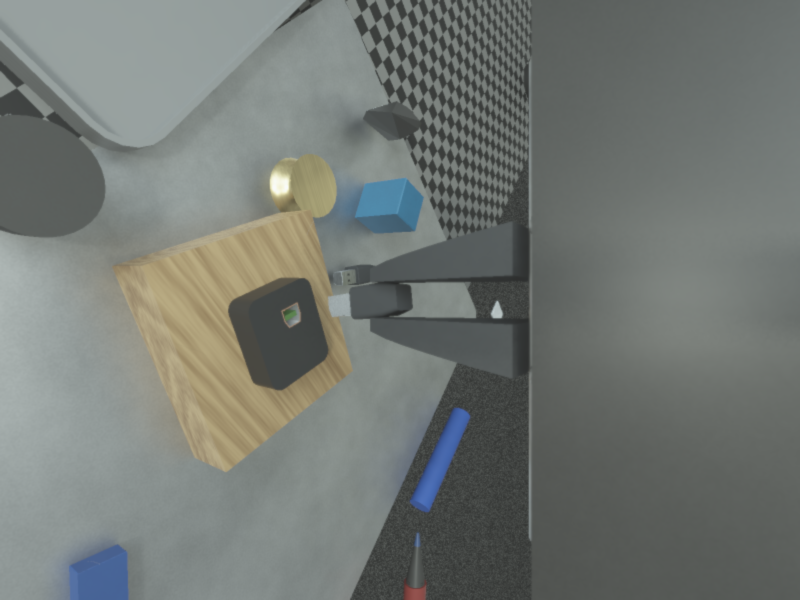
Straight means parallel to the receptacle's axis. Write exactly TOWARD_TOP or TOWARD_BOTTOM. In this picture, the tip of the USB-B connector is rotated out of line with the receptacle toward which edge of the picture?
TOWARD_BOTTOM
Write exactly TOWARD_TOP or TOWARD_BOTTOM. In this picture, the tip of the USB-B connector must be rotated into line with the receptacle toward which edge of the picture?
TOWARD_TOP
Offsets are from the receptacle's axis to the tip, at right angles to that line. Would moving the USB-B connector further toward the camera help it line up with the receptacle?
No
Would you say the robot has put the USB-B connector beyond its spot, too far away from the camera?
No
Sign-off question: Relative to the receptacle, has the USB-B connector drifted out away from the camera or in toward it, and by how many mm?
In toward the camera, 10 mm
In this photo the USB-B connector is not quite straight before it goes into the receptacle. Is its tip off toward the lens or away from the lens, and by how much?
Away from the lens, 3.8°
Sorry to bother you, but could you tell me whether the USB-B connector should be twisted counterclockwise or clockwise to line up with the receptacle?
Counterclockwise
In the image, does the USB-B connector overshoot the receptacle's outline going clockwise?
Yes.
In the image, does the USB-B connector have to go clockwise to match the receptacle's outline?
No.
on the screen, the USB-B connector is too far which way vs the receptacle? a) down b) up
b
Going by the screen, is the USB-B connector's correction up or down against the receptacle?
The correction is down on the screen.
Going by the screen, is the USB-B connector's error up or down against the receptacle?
The error is up on the screen.
